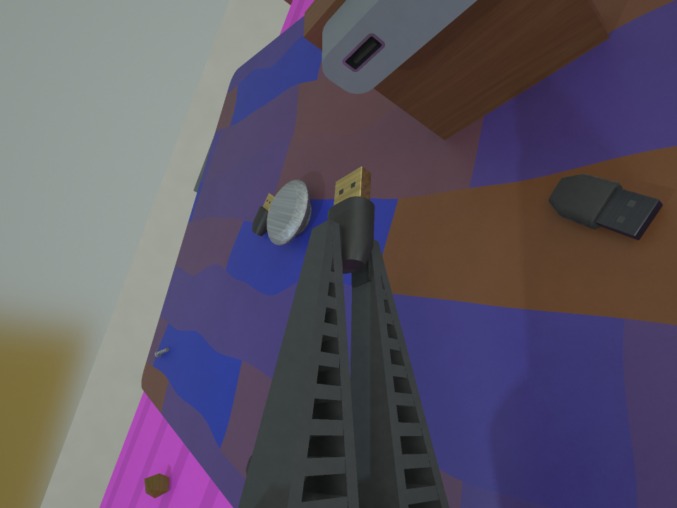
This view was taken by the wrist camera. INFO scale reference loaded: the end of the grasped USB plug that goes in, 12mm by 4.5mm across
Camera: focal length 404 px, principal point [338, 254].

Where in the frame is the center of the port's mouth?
[363, 53]
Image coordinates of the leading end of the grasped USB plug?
[353, 177]
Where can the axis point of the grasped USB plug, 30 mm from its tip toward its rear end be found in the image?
[347, 261]
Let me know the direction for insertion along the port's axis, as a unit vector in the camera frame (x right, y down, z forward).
[-0.01, -0.91, 0.42]
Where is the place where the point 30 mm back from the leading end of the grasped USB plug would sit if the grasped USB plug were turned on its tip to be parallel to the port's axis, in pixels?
[355, 262]
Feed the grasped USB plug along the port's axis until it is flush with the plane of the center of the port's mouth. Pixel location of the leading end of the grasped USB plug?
[350, 91]
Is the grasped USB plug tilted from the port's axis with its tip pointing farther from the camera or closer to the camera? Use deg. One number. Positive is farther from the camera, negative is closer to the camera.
+2
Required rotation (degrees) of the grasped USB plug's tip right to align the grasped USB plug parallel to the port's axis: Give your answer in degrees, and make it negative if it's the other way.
-4
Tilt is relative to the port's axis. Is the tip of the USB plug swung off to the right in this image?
Yes.
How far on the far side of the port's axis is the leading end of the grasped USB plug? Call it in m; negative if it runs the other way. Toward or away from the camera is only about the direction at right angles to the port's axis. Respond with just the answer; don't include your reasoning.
+0.0154
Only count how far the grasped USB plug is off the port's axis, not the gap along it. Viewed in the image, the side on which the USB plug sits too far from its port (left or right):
Left
